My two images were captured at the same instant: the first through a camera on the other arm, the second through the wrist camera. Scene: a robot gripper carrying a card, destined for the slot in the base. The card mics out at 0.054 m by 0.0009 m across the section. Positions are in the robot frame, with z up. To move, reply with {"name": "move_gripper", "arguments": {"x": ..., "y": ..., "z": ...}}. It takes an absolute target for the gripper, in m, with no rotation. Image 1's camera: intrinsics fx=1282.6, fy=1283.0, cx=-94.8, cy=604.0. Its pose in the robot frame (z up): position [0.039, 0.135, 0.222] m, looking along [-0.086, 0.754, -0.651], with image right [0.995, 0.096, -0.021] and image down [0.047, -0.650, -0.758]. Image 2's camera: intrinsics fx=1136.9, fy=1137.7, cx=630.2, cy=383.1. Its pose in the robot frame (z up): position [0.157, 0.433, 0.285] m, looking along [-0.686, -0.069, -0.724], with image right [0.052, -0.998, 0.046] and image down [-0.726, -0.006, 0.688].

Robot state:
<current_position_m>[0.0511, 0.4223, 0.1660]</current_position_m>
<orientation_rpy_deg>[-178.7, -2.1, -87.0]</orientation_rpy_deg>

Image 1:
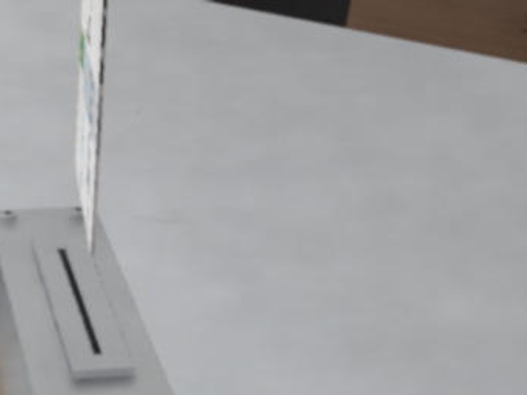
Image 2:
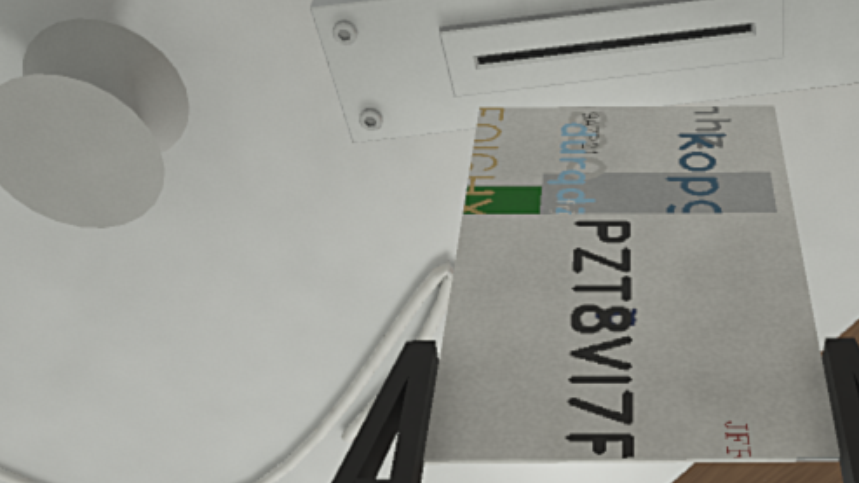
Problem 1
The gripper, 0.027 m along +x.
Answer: {"name": "move_gripper", "arguments": {"x": 0.0781, "y": 0.4223, "z": 0.1660}}
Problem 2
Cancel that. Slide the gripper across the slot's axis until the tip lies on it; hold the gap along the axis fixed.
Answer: {"name": "move_gripper", "arguments": {"x": 0.0515, "y": 0.4238, "z": 0.1660}}
